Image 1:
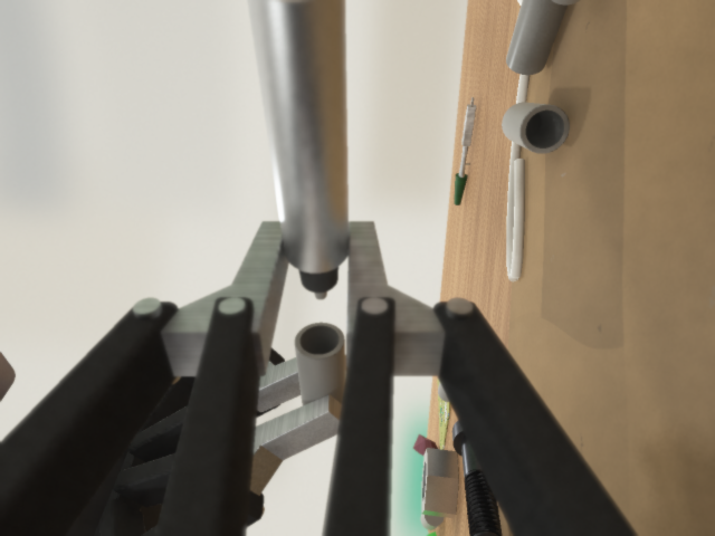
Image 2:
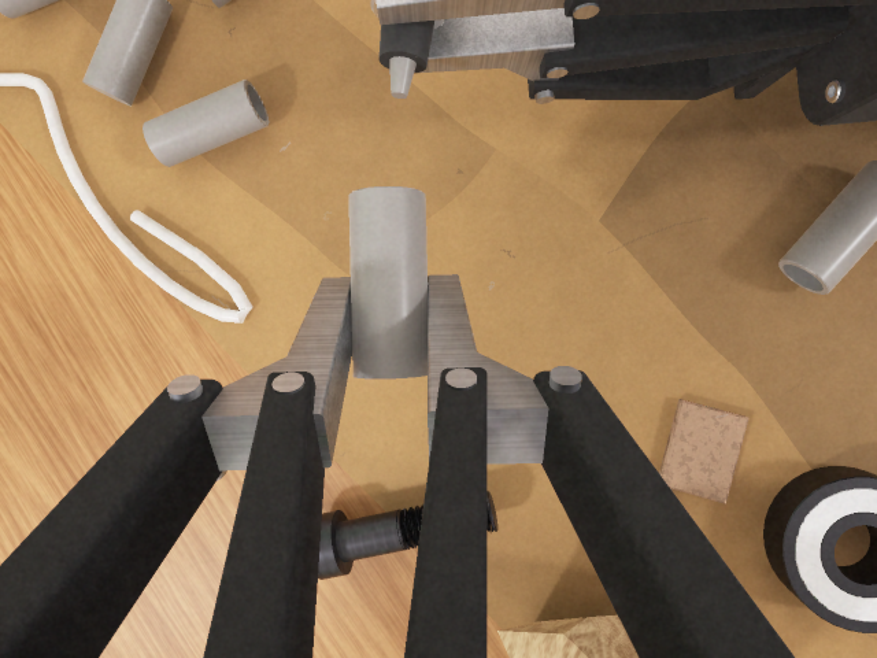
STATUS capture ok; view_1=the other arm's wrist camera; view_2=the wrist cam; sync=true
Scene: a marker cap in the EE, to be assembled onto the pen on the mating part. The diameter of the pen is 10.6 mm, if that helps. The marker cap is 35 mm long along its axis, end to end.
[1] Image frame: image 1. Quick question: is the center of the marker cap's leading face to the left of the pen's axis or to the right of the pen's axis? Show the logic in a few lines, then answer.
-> Leading end at (319, 339), pen at (320, 295)
Gap along the axis ≈ 20.0 mm
Pushed straight on, it lands at (315, 295)
Its miss has a component of 5.5 px left
Scale that way ≈ 3.79 px/mm
Offset = 5.5 / 3.79 = 1.5 mm
Final answer: left

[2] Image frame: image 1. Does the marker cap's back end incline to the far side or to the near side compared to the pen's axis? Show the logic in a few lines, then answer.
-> Leading end at (319, 339)
20 mm back along its center line: (323, 382)
If it were straight, that would be at (322, 375)
The difference has a component of 7.7 px to the near side
At about 2.75 px/mm, that's 7.7 / 2.75 = 2.8 mm
Its back end leans asin(2.8 / 20) = 8° that way, so its leading end points to the far side
Final answer: near side
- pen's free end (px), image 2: (399, 95)
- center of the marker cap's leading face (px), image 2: (387, 194)
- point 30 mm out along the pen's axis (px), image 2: (381, 246)
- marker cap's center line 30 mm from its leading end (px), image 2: (391, 348)
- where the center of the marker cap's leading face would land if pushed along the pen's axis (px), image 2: (399, 92)

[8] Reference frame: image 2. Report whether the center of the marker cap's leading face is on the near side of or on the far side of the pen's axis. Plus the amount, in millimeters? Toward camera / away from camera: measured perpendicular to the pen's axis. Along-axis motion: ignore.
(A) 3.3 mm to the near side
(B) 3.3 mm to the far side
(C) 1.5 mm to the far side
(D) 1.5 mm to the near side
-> D

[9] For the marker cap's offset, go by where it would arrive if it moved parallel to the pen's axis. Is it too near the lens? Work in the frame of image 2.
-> Yes
